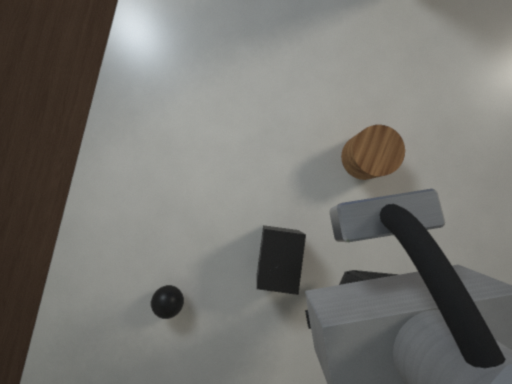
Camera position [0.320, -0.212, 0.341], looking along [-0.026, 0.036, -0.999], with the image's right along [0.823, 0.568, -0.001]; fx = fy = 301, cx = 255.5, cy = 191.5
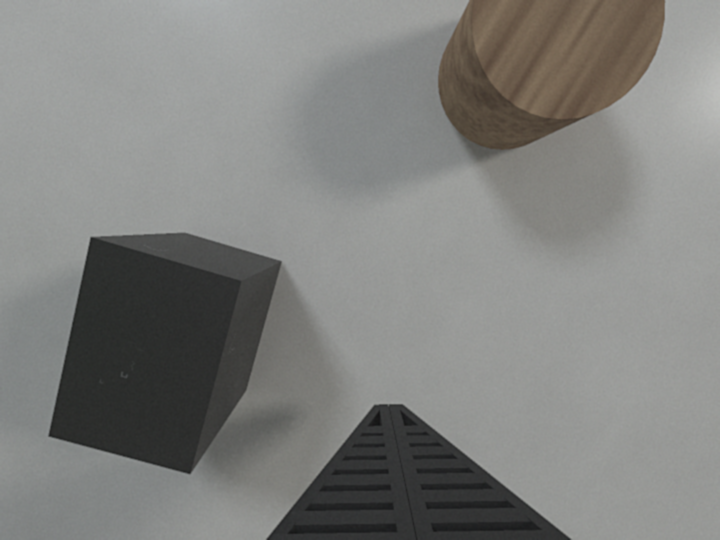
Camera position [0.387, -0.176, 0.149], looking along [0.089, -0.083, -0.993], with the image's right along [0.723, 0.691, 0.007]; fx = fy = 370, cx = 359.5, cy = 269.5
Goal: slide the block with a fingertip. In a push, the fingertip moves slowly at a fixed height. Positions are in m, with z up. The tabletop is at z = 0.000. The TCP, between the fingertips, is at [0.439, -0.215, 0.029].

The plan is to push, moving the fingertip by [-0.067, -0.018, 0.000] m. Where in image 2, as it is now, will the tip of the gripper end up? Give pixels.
[205, 318]

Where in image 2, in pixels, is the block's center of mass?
[187, 332]

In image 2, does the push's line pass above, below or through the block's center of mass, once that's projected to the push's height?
Above it

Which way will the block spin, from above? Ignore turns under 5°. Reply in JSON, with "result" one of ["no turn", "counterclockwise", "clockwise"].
{"result": "counterclockwise"}

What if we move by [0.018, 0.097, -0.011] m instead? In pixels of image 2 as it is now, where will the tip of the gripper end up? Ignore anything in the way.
[611, 242]

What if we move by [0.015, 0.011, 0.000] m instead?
[441, 418]

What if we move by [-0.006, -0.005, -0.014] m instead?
[364, 394]

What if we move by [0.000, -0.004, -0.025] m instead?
[376, 388]

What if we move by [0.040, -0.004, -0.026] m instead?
[445, 449]

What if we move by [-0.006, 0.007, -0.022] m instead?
[385, 364]

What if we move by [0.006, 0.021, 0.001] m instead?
[444, 380]
